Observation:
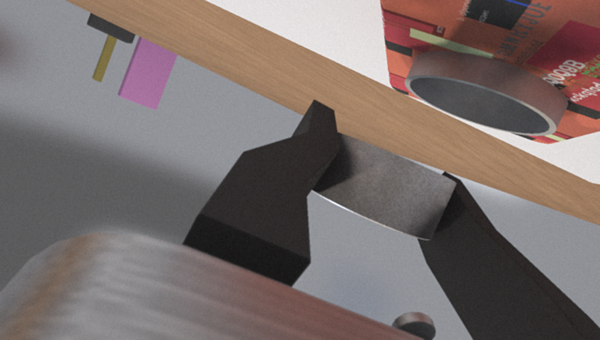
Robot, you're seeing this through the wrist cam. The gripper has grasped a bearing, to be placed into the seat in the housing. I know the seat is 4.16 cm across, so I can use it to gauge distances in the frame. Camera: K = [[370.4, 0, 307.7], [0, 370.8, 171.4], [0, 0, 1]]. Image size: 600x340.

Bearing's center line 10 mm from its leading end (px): [374, 186]
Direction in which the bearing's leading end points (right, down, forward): [0.39, -0.92, -0.07]
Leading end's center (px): [387, 155]

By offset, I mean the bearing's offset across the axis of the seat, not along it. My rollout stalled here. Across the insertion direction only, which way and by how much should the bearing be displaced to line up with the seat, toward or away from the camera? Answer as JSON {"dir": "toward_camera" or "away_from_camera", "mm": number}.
{"dir": "away_from_camera", "mm": 10.7}

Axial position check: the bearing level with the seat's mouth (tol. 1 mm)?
No
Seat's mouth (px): [474, 107]
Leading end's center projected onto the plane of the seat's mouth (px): [421, 78]
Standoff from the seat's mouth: 24.2 mm
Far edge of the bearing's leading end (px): [390, 160]
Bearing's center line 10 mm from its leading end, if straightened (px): [374, 186]
